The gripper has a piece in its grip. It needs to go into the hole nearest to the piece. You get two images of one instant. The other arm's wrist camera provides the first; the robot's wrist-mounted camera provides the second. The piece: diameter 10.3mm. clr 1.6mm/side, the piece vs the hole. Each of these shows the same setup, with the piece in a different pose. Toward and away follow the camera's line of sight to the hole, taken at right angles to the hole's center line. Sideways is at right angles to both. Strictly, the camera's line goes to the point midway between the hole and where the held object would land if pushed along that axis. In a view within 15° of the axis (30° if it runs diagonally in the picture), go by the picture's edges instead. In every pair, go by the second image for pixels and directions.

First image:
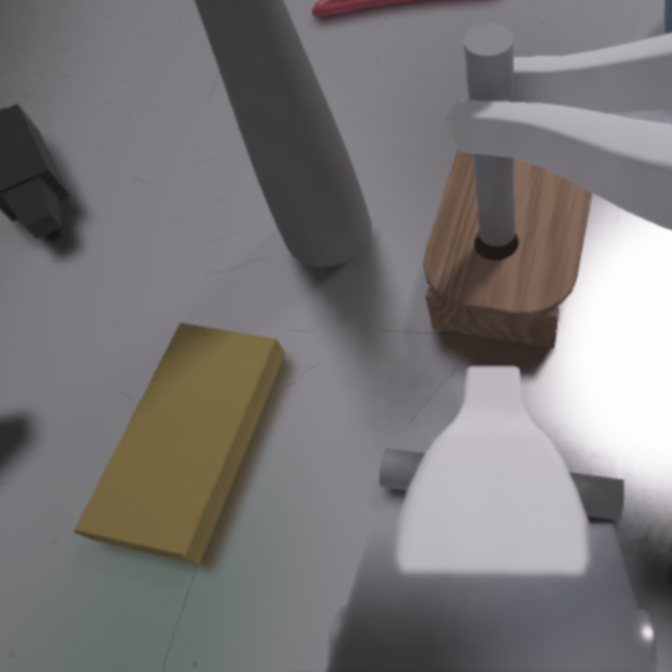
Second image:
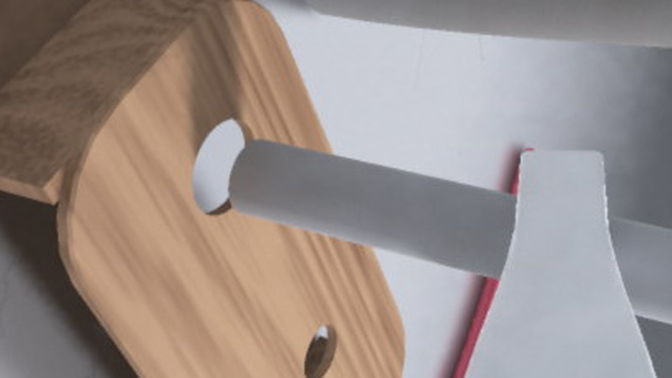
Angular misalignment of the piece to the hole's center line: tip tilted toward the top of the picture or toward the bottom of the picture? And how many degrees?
0°
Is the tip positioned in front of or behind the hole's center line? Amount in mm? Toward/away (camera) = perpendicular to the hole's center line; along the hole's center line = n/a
1 mm in front

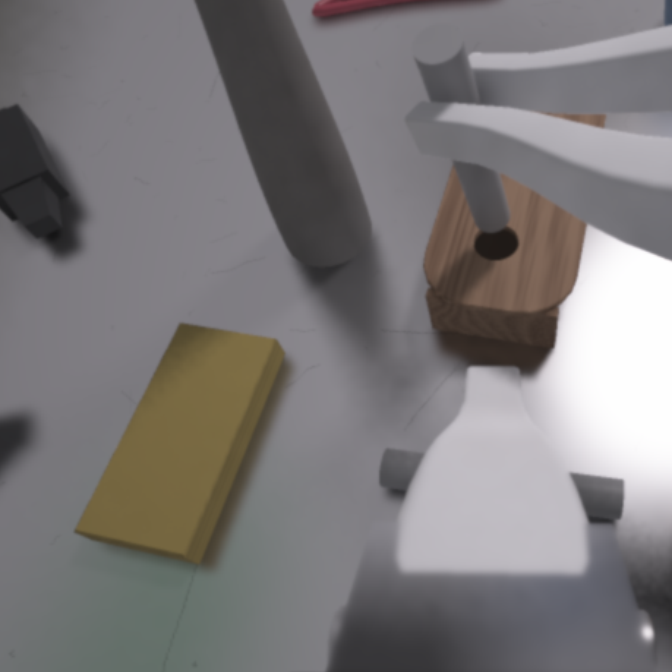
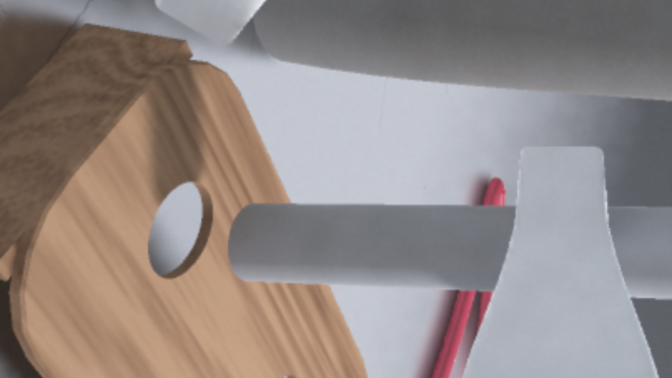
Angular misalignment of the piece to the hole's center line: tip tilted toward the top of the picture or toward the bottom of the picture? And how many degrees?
10° down
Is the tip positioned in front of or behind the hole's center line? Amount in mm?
0 mm

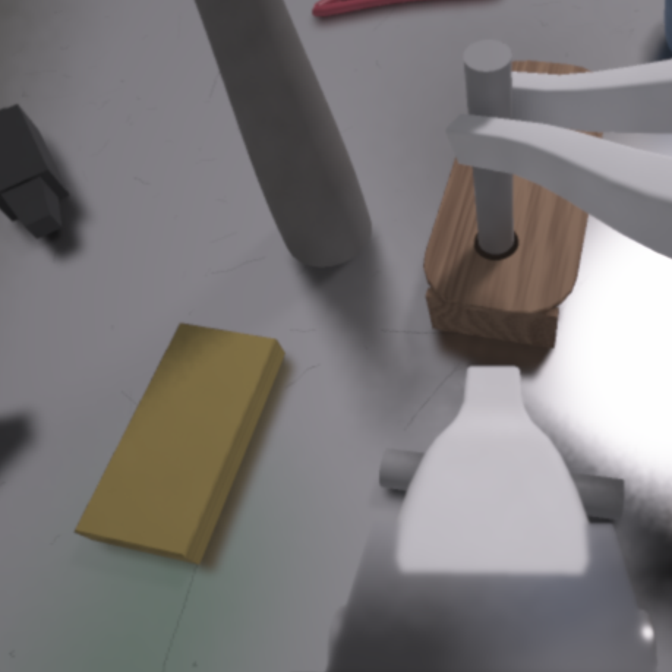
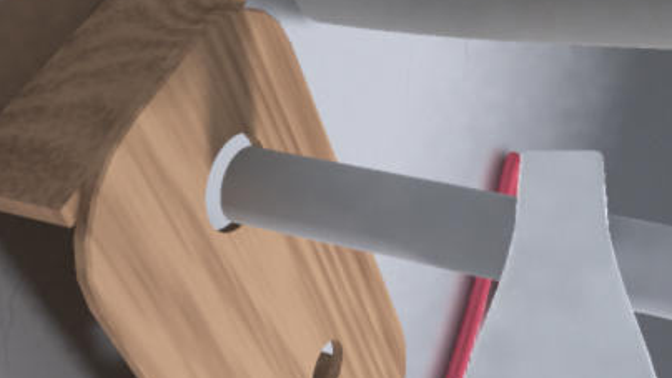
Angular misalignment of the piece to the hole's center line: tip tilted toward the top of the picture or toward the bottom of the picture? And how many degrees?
0°
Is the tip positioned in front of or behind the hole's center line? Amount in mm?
0 mm

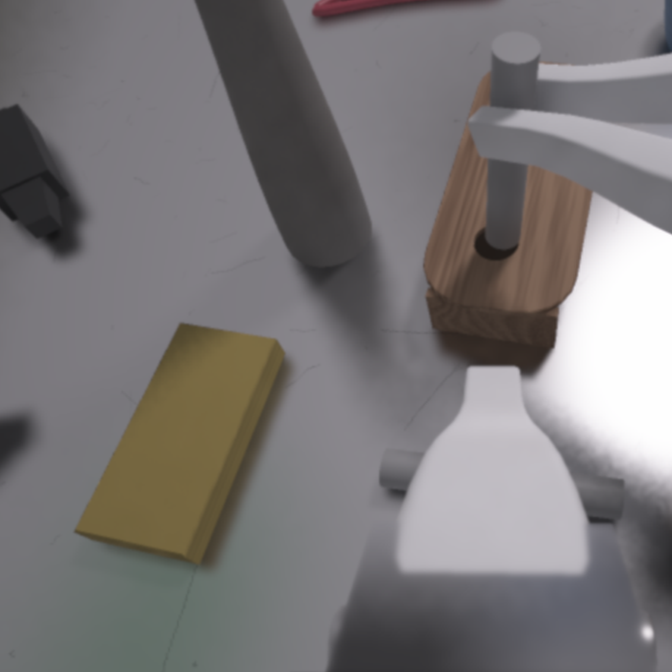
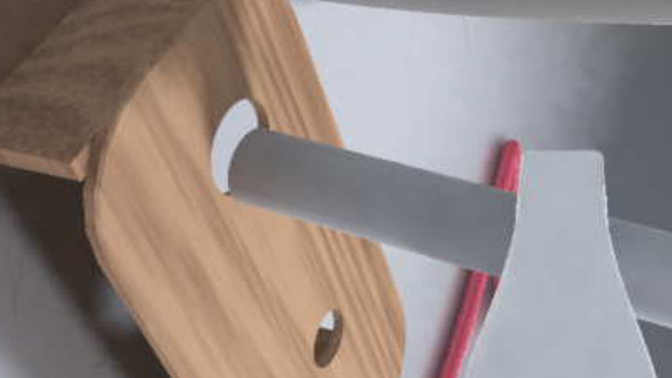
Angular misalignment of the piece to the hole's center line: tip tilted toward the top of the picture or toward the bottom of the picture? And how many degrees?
3° up
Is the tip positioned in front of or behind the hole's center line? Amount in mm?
0 mm
